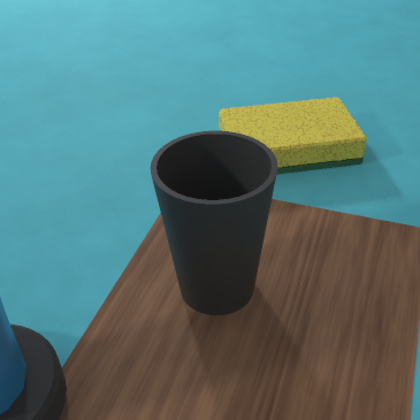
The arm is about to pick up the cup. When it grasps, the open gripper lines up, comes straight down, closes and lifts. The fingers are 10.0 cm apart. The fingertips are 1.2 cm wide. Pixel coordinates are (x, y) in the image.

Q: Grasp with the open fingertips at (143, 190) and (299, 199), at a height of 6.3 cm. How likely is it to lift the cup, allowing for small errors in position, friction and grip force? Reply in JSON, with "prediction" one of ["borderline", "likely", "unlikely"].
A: {"prediction": "borderline"}
